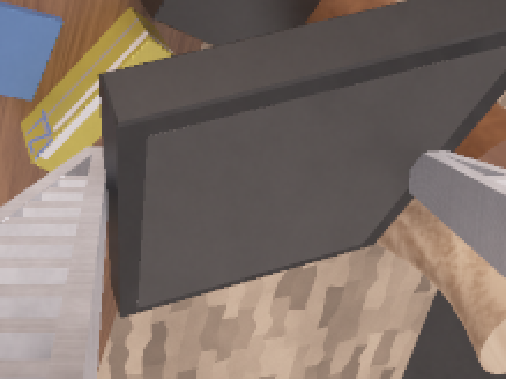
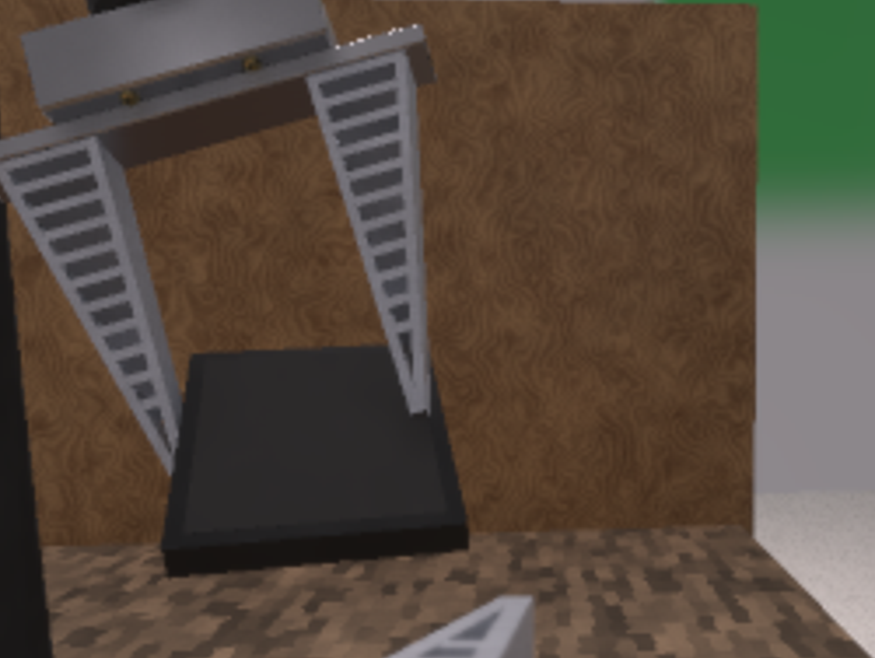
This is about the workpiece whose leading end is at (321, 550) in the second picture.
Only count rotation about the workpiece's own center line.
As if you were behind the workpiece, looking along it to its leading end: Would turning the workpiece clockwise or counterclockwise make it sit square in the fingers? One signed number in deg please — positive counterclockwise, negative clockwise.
-16
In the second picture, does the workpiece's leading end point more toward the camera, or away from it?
toward
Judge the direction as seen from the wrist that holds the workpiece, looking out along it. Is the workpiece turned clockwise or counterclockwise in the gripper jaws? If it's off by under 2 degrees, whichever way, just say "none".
counterclockwise
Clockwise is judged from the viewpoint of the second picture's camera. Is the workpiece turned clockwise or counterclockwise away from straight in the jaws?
clockwise
